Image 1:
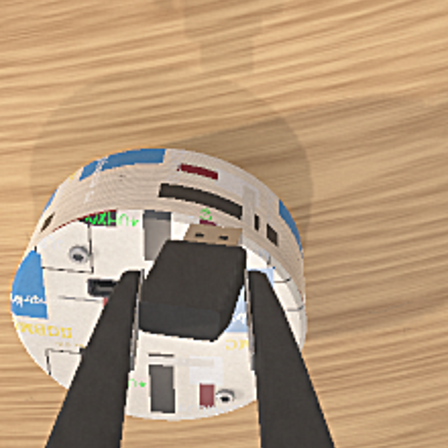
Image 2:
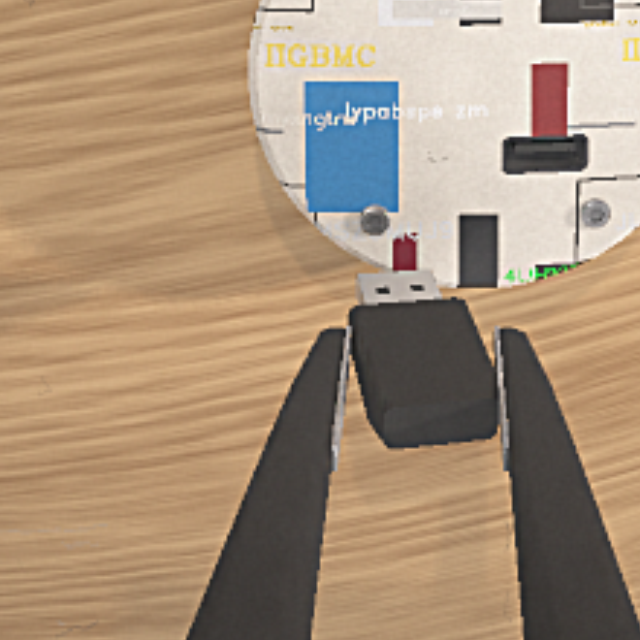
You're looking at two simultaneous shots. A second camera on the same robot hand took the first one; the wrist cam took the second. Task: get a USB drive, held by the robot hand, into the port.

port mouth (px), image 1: (115, 289)
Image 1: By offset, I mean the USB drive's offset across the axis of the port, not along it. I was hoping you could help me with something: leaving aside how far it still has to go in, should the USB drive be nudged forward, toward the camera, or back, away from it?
back
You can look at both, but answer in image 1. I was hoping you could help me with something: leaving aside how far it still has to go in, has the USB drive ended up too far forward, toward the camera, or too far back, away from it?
forward
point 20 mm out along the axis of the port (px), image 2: (567, 196)
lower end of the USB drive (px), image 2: (393, 282)
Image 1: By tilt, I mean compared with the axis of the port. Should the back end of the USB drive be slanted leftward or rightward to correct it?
It should be slanted rightward.
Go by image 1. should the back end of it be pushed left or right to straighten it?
right
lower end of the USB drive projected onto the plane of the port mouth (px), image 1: (216, 228)
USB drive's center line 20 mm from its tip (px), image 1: (197, 276)
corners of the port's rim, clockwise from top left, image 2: (506, 141), (584, 137), (584, 167), (505, 170)
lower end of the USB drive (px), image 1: (216, 233)
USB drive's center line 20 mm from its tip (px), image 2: (416, 352)
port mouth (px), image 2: (545, 154)
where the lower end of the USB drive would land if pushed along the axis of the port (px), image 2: (393, 276)
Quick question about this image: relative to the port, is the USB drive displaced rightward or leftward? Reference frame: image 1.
It's displaced rightward.
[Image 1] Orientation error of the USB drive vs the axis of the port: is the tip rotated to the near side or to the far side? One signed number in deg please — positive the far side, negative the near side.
7
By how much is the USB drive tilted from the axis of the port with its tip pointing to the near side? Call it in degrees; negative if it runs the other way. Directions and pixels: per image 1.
-7
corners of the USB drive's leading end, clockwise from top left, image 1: (189, 222), (242, 227), (242, 244), (189, 239)
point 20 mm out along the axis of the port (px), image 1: (101, 342)
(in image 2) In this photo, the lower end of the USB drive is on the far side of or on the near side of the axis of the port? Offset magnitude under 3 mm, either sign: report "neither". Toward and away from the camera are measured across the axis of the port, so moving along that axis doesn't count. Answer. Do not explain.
far side
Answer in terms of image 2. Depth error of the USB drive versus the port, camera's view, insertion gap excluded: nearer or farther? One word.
farther
